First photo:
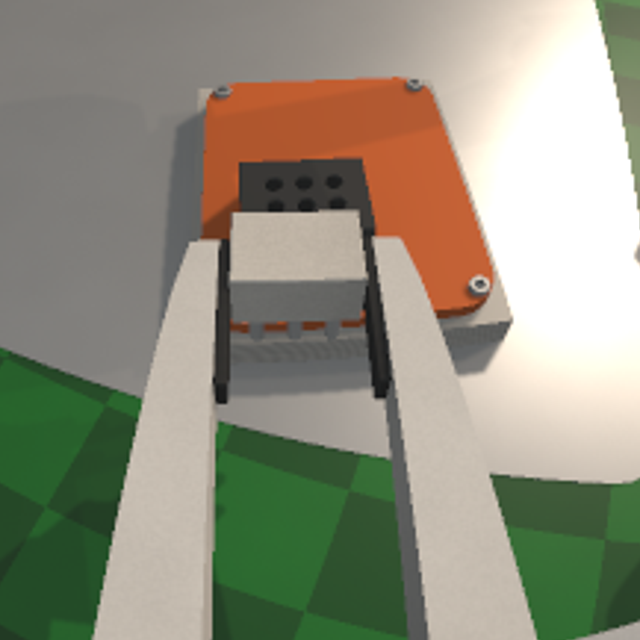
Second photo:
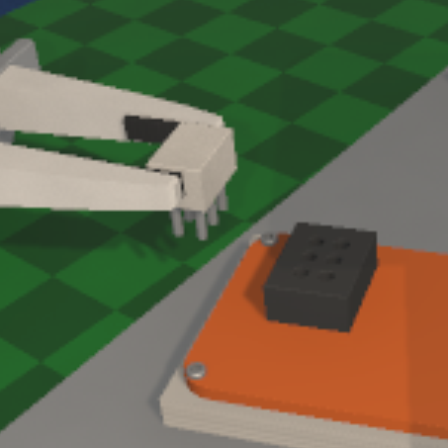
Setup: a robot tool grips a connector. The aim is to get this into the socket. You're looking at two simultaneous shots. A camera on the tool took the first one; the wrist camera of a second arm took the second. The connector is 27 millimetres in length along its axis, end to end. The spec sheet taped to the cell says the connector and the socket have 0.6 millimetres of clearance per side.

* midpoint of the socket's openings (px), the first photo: (304, 193)
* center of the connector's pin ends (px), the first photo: (293, 319)
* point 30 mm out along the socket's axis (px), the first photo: (308, 107)
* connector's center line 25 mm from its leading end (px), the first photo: (296, 251)
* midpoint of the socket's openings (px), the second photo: (321, 257)
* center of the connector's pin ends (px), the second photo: (201, 220)
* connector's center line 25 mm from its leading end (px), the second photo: (190, 151)
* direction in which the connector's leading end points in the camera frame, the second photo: [0.04, 0.75, 0.66]
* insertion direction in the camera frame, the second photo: [0.04, 0.75, 0.66]
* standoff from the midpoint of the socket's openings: 4 mm
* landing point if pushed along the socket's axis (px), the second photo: (202, 230)
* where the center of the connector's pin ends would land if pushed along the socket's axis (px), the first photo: (293, 328)
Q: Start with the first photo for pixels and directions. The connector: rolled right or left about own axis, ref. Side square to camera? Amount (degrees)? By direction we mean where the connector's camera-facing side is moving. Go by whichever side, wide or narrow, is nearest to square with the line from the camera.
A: right, 3.8 deg
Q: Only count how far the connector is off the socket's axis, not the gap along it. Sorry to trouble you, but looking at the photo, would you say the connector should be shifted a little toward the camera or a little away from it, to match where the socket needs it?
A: away
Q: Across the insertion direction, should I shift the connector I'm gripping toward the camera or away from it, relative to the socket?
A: I should shift it away from the camera.
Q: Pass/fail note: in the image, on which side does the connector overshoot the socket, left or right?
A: Left
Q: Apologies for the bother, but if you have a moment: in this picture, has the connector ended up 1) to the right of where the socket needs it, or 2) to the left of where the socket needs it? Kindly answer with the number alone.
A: 2
